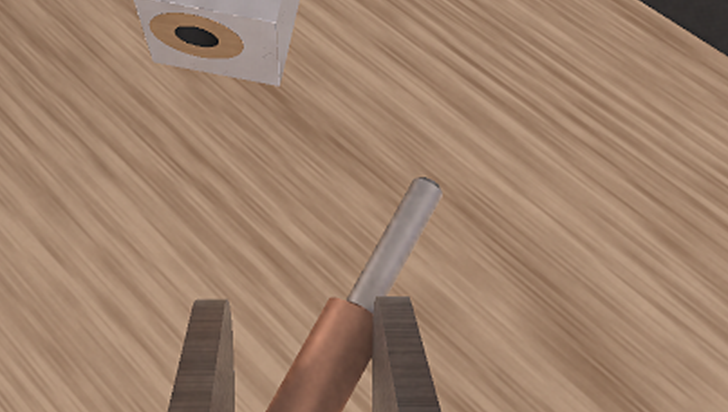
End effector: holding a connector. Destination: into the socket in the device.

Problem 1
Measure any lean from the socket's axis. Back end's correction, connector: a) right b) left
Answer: a

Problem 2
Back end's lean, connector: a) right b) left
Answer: b

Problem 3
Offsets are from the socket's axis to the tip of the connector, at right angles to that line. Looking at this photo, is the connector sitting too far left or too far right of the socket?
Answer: It's sitting too far right.

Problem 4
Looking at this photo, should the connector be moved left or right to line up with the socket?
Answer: It should be moved left.

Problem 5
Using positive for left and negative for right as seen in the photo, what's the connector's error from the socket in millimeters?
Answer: -28.9 mm

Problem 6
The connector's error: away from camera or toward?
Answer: Away from the camera.

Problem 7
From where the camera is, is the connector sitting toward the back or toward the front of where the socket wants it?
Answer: back

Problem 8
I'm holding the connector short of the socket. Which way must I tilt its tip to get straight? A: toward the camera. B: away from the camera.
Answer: B

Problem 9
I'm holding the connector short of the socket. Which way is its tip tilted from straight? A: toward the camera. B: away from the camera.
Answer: A

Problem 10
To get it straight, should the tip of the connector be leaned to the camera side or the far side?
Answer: Lean it 2° to the far side.
